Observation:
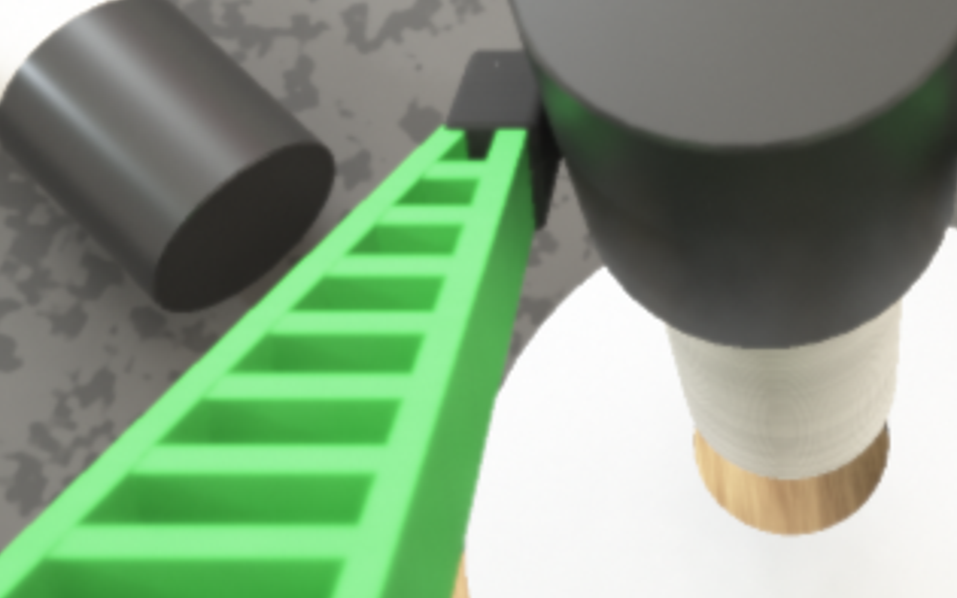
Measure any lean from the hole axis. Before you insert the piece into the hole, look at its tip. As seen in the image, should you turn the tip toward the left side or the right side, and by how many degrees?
The left side, 2 degrees

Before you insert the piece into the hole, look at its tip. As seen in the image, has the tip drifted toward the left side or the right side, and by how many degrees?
The right side, 2 degrees

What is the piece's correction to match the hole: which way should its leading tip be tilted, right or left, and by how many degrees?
Left, 2 degrees
